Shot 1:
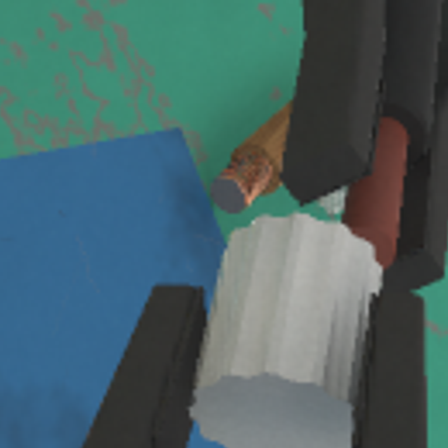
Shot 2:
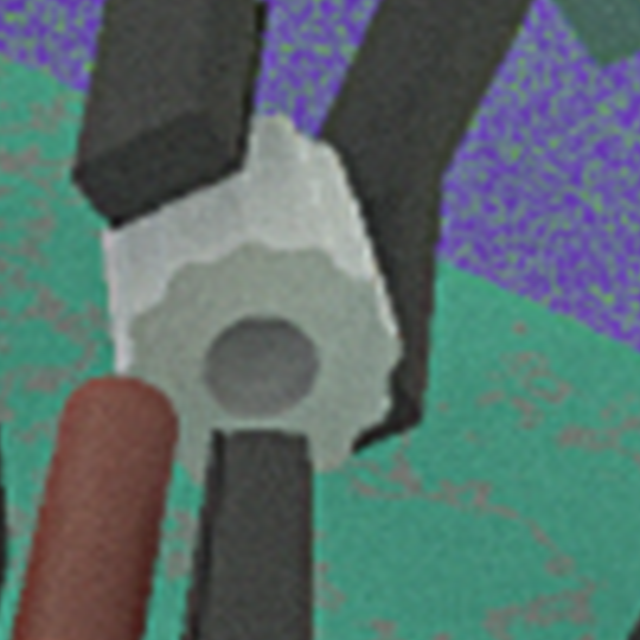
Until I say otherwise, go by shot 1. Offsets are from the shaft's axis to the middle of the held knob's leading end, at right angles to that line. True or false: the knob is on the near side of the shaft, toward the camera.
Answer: True

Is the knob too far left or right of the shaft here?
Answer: left

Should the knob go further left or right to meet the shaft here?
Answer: right

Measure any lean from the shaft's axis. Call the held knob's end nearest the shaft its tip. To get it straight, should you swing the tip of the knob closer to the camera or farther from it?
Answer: farther
